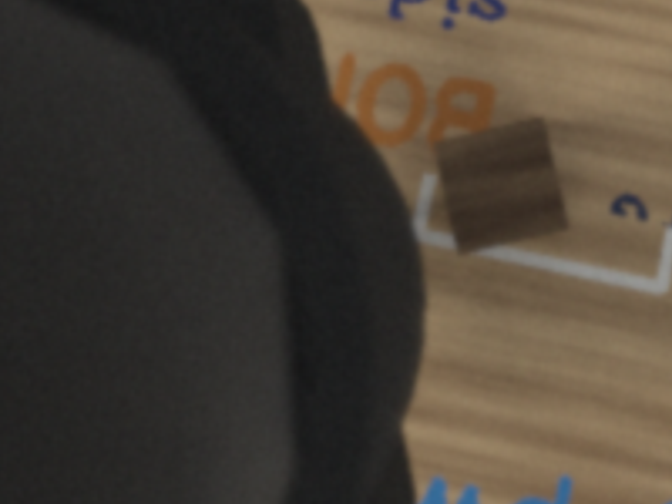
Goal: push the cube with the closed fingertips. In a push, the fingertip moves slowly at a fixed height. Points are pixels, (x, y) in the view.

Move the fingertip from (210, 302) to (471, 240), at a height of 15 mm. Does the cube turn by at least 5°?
Yes
